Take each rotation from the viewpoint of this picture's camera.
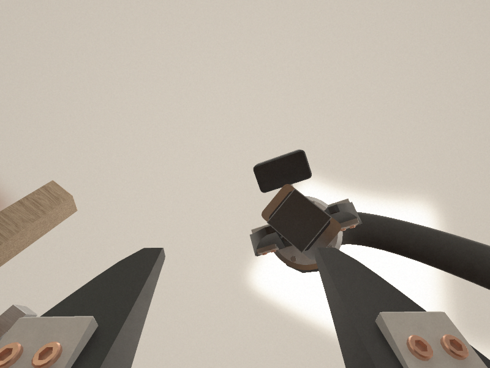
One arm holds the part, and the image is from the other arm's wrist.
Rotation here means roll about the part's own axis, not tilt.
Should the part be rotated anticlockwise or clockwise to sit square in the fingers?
clockwise
